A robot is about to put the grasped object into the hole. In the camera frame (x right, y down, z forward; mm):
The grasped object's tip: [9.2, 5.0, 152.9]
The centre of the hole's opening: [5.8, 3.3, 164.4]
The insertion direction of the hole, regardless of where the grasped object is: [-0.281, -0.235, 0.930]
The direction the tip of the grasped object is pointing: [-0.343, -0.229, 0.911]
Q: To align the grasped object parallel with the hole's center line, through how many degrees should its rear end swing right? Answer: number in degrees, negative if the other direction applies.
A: -4
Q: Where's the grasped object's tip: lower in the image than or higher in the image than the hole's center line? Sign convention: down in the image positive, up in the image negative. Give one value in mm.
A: -1
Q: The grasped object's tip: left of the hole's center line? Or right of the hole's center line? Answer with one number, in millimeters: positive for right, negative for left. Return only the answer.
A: 0
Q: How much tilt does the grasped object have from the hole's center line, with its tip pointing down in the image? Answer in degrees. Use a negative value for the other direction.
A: 0
